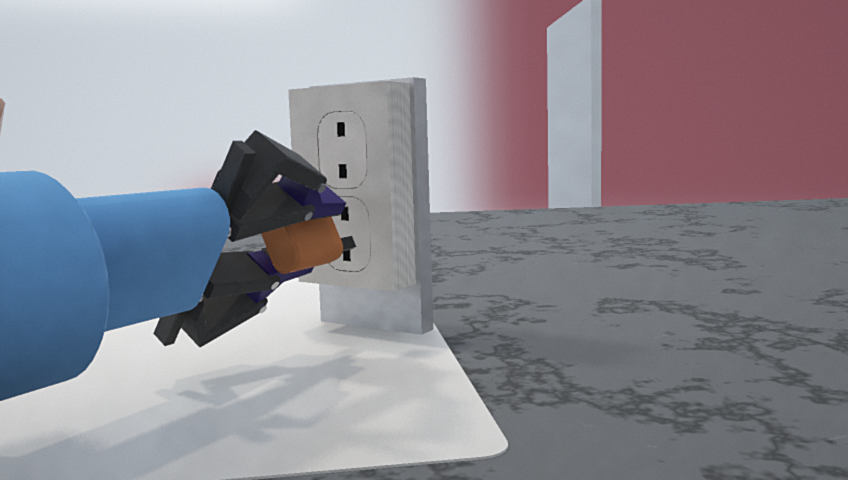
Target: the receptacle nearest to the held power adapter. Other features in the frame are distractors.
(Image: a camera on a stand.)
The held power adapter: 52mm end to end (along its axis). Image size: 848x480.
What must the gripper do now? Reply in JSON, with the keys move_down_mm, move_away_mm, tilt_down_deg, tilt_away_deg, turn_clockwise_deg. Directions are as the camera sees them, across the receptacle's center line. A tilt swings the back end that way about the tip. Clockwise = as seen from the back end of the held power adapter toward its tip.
{"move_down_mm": 5.8, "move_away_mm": 7.3, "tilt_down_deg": 0, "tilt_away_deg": 0, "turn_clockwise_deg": 25}
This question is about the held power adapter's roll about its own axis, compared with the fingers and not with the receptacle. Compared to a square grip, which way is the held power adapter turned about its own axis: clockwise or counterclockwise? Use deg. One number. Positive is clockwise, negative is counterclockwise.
31
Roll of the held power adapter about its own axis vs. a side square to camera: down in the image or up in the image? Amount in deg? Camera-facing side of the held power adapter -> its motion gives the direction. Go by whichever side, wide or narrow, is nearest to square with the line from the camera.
15° up
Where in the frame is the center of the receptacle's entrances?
(345, 234)
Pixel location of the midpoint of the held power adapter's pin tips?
(344, 223)
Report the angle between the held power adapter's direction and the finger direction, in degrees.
0
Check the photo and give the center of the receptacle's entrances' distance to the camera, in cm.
39.7 cm
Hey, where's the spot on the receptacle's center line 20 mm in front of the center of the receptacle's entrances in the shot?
(321, 238)
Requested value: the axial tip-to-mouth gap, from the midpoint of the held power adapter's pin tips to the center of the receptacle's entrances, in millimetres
9
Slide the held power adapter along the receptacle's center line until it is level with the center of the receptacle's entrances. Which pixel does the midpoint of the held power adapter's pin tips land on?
(354, 221)
